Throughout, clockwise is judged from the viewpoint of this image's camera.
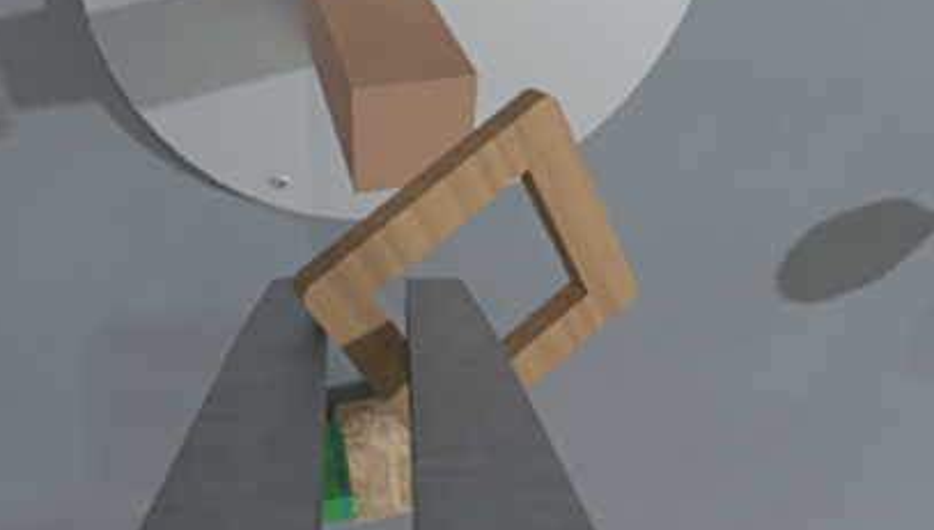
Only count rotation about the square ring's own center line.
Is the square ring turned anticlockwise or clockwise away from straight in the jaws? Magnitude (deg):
anticlockwise, 30 deg
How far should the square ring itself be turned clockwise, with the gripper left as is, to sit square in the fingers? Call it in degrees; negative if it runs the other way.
30
